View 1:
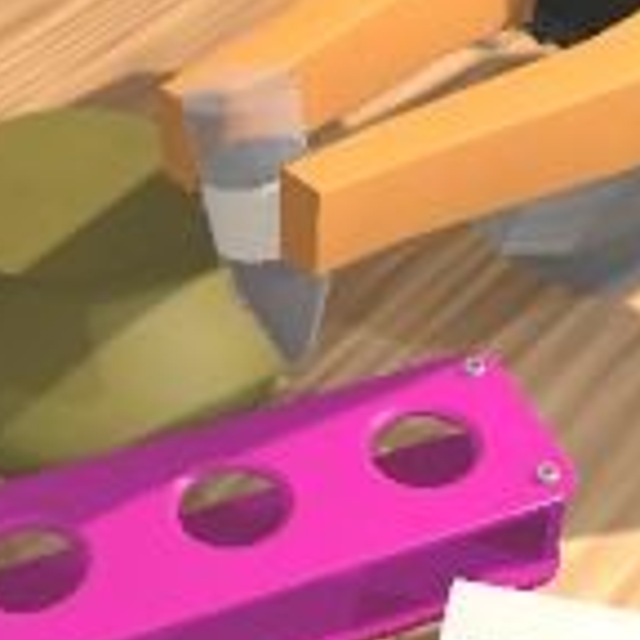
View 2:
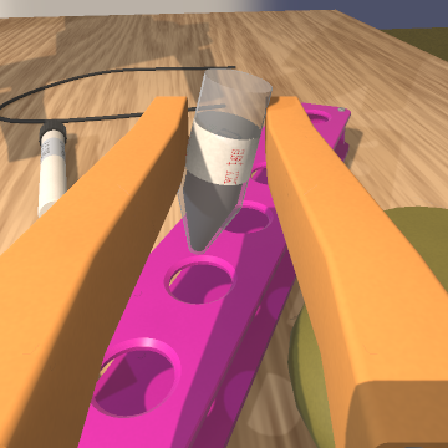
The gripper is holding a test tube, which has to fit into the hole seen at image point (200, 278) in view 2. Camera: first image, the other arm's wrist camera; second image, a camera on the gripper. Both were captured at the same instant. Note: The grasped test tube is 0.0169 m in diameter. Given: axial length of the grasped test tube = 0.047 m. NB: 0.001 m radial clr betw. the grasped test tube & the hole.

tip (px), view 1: (297, 360)
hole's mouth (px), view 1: (231, 502)
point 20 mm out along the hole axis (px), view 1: (225, 416)
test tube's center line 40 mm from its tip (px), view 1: (246, 131)
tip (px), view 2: (196, 249)
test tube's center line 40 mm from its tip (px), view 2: (232, 106)
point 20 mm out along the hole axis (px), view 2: (199, 217)
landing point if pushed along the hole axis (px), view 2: (198, 319)
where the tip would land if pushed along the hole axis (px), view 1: (299, 452)
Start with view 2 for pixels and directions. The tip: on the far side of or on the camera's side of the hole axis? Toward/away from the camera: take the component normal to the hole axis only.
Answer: camera's side
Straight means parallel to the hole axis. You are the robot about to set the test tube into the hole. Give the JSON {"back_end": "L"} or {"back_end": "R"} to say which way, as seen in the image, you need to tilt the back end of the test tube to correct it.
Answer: {"back_end": "L"}
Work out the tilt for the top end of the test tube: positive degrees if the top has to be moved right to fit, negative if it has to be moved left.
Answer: -14°
